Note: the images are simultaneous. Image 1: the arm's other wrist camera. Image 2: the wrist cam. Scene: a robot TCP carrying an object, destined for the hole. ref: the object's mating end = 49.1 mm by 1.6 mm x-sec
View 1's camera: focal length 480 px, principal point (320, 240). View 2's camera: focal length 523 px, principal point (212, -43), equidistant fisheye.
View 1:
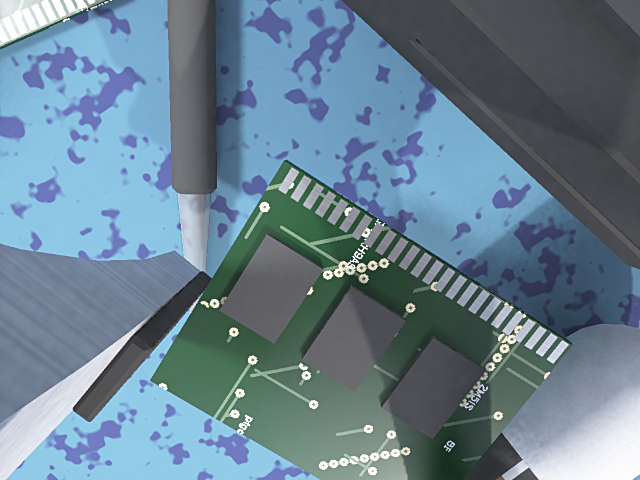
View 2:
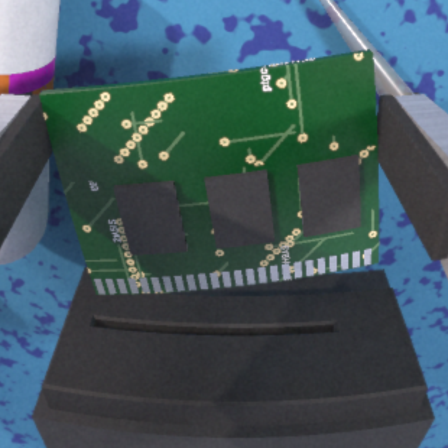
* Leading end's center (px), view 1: (432, 253)
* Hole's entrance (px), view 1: (534, 154)
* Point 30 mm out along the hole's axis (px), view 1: (402, 300)
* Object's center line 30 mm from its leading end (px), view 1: (319, 412)
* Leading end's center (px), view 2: (236, 284)
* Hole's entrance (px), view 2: (214, 329)
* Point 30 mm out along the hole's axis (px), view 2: (214, 222)
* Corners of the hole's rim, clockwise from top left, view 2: (95, 317), (334, 322), (336, 330), (93, 324)
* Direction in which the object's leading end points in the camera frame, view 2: [0.14, 0.99, 0.10]
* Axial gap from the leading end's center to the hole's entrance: 21.4 mm
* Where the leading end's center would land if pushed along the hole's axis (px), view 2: (233, 355)
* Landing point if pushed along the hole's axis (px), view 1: (538, 135)
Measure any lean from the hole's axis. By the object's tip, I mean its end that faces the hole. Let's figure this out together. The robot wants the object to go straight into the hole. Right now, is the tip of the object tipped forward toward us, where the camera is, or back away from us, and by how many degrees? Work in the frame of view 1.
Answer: Forward toward us, 6 degrees.
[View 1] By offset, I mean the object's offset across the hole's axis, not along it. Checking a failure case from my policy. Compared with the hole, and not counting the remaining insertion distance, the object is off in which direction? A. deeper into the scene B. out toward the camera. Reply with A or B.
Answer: B
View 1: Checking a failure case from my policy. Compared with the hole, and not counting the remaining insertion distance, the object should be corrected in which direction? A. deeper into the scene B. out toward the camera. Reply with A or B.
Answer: A
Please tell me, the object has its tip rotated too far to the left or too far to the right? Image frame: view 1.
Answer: Too far to the left.
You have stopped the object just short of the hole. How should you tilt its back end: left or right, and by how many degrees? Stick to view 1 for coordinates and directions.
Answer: Left, 6°
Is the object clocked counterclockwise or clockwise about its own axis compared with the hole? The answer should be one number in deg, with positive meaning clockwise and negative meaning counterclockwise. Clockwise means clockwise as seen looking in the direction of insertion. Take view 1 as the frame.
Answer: -2
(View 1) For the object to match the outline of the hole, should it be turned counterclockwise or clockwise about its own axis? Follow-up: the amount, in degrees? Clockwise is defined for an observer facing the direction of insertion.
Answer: Clockwise, 2°
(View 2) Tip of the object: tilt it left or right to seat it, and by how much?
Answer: Left by 8°
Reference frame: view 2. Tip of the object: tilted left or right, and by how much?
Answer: Right by 8°
